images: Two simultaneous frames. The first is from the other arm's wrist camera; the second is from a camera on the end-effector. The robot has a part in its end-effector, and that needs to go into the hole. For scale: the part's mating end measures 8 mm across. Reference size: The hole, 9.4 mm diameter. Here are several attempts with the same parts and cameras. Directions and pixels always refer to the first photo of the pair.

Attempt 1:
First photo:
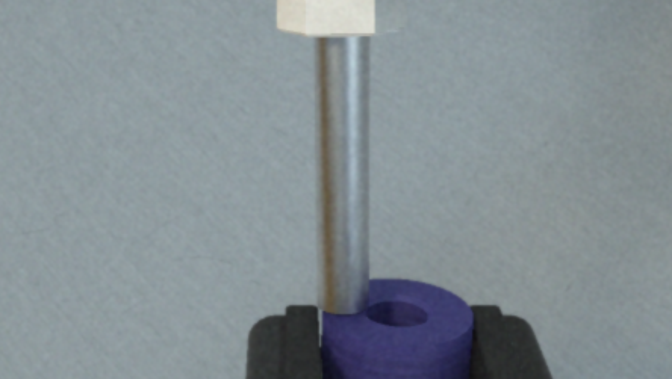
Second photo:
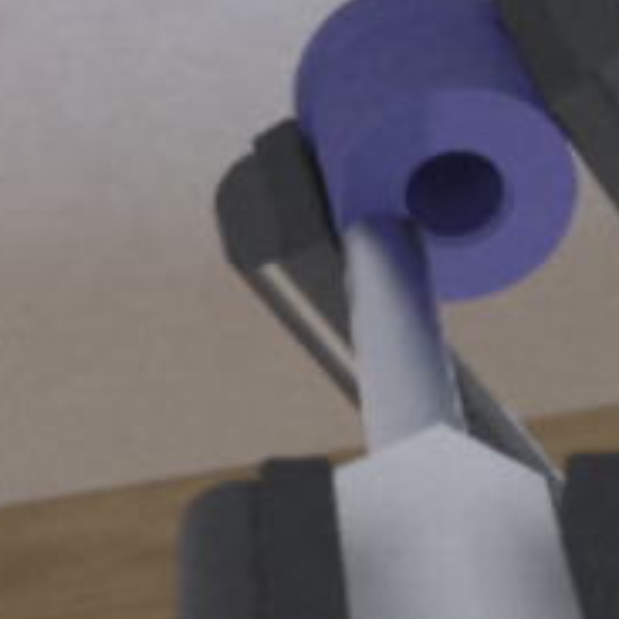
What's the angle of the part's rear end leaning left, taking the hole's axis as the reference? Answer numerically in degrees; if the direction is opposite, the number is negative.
2
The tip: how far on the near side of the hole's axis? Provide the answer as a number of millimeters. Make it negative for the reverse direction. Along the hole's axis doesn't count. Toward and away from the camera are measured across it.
1.0
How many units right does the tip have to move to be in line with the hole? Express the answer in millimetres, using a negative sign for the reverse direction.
8.2
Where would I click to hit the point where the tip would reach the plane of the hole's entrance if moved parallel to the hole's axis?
(342, 309)

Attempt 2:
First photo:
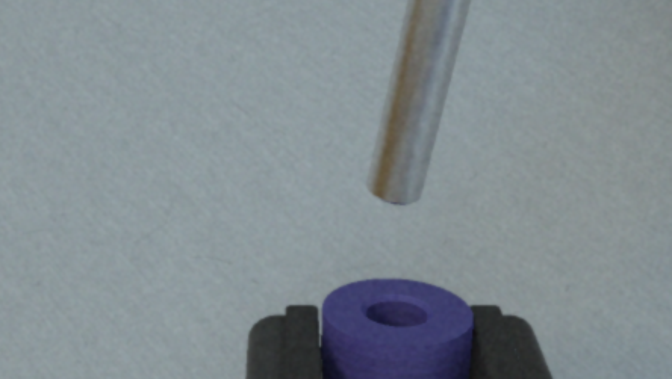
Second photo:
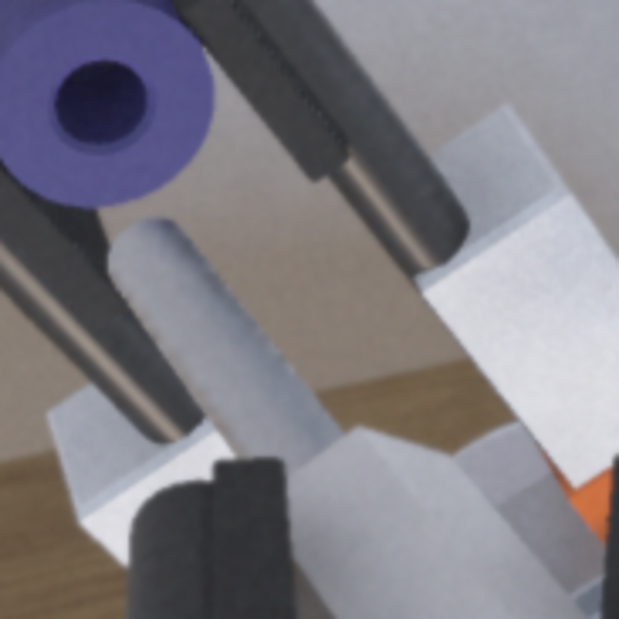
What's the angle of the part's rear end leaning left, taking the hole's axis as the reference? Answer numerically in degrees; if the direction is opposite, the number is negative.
-10
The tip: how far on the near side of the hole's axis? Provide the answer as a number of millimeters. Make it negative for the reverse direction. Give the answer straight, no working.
5.1
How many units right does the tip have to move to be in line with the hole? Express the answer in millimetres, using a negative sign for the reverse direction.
1.5
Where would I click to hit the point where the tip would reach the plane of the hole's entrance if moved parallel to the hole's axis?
(386, 324)

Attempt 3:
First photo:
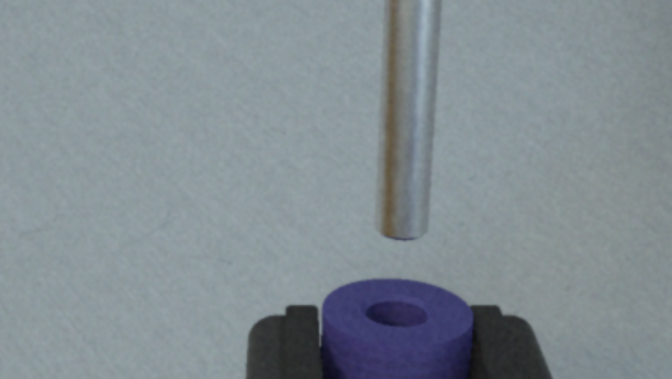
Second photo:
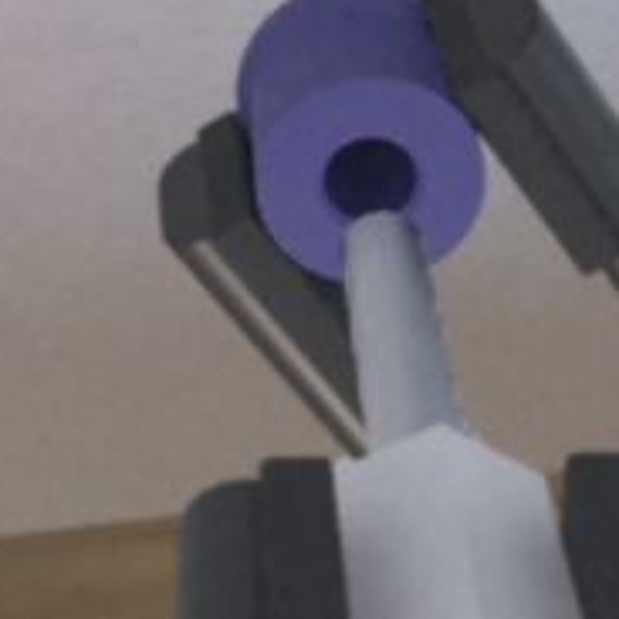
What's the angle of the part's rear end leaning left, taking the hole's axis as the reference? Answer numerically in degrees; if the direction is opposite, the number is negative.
0
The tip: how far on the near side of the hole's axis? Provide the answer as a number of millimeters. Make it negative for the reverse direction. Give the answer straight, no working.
0.0
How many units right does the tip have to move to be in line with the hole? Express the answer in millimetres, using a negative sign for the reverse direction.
0.0
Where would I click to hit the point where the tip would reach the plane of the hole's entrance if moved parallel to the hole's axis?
(397, 309)

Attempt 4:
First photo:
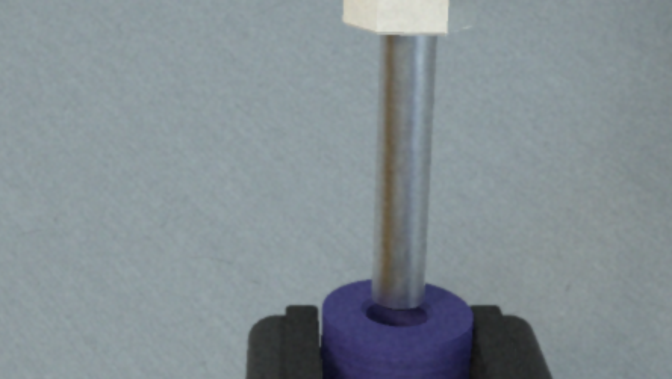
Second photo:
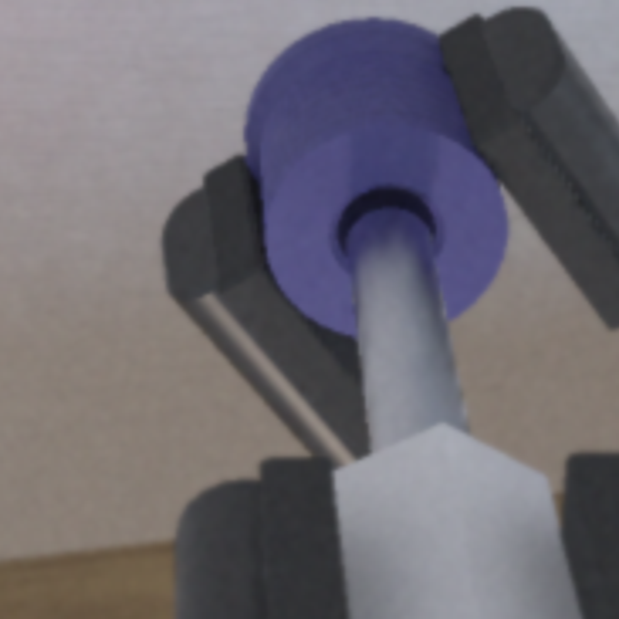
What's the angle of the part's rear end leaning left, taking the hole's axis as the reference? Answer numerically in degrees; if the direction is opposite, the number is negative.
1
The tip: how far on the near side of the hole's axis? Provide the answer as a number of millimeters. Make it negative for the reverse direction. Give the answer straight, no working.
-0.1
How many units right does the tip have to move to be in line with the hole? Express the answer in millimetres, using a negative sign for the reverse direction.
0.0
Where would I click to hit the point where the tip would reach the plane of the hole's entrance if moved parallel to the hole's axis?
(397, 309)

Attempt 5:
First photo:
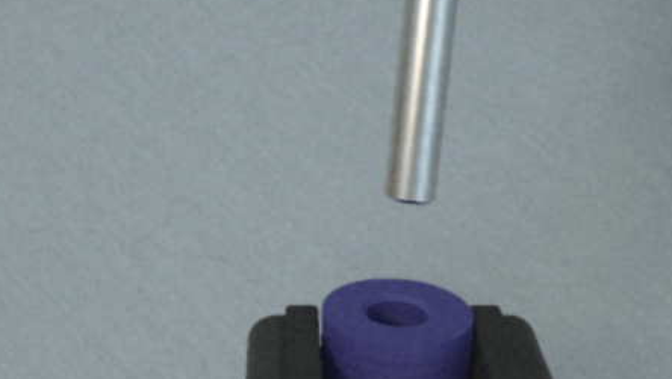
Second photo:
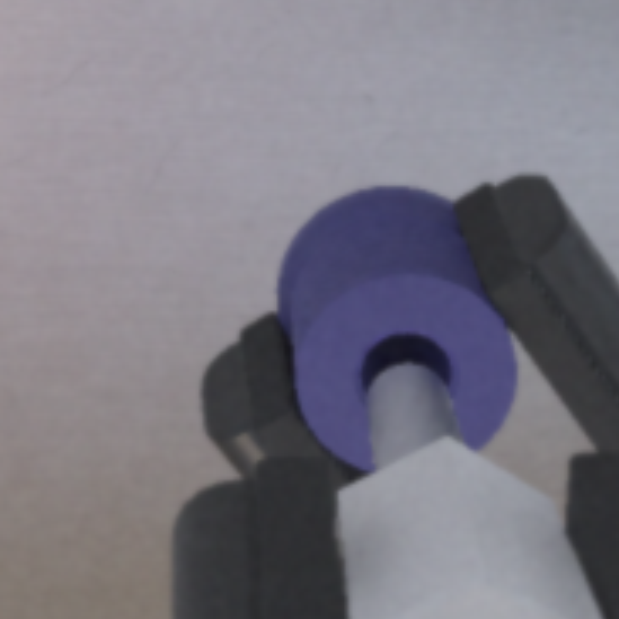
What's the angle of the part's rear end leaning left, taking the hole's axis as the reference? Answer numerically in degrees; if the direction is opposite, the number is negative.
-3
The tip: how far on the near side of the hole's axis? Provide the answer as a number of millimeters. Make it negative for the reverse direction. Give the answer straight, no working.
-5.1
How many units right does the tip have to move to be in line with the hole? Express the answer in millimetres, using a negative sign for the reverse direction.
-0.9
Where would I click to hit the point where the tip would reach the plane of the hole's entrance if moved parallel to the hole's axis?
(403, 296)
